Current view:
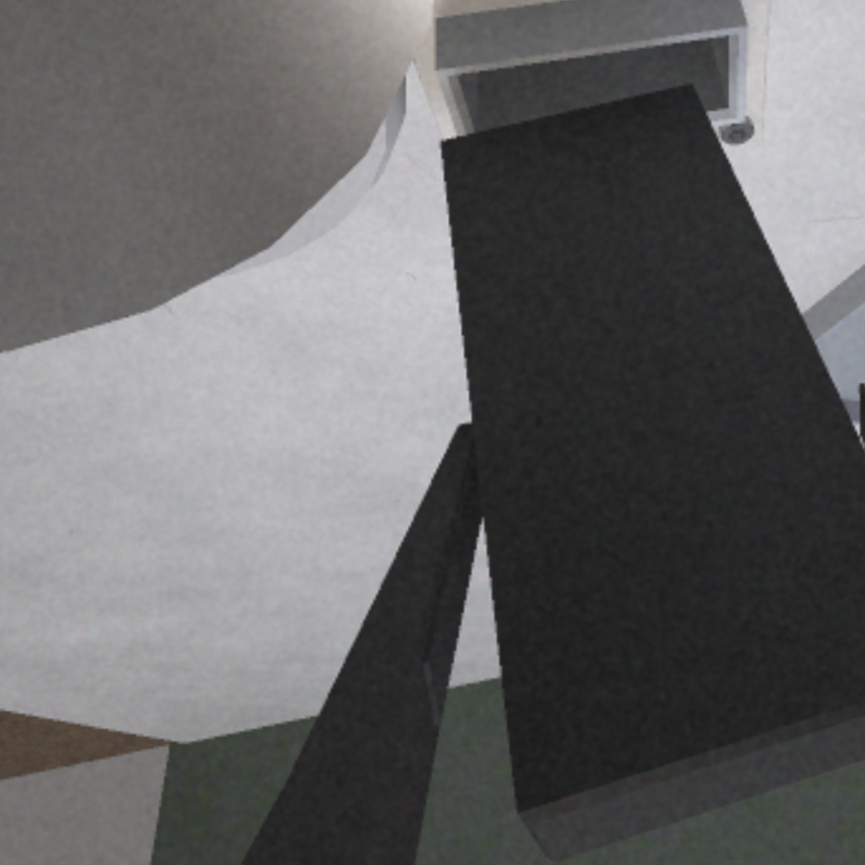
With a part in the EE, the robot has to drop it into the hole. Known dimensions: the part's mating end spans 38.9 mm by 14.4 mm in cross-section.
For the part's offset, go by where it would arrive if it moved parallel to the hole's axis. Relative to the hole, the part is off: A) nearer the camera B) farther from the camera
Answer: B
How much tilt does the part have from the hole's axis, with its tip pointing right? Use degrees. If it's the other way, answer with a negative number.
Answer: -6.3
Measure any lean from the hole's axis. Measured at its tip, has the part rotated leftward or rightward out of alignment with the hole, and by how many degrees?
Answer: Leftward, 6.3°
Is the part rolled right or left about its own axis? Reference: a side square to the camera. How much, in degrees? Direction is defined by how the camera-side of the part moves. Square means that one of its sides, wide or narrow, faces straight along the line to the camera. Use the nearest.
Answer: 3.8° right
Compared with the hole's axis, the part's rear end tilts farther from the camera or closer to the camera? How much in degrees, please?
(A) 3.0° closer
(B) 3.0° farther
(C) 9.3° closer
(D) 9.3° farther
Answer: C
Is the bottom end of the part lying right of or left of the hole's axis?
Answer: Left
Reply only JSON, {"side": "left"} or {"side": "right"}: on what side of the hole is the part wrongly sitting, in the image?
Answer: {"side": "left"}
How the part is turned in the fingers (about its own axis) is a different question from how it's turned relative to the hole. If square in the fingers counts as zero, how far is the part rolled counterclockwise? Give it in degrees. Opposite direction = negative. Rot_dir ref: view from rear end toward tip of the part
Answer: 1.4
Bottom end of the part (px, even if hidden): [574, 143]
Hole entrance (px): [600, 98]
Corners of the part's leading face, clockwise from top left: [446, 140], [686, 85], [690, 146], [464, 199]
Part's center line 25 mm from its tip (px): [607, 259]
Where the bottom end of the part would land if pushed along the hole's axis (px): [571, 117]
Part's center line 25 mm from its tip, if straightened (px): [590, 280]
